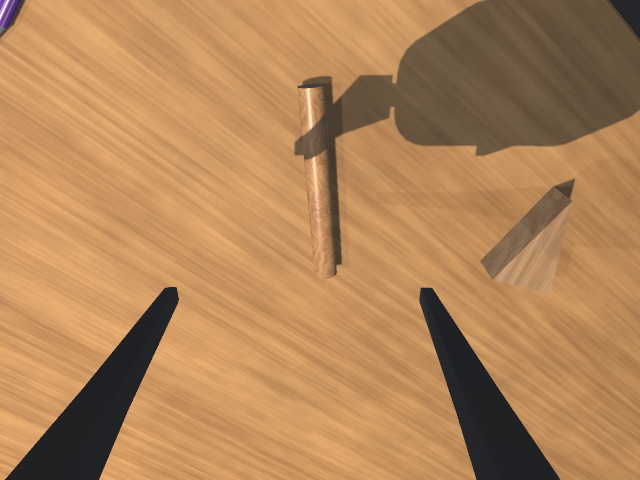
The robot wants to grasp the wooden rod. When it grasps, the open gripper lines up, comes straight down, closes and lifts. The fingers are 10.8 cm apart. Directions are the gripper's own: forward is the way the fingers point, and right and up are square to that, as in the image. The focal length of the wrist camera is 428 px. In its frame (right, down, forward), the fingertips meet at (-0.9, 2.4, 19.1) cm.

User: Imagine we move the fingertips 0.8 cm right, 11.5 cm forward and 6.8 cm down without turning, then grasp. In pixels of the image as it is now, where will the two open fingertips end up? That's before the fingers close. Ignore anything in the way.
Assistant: (245, 280) and (388, 280)

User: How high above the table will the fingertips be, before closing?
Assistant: 0.7 cm

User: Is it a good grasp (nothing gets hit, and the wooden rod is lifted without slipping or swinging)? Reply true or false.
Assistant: false
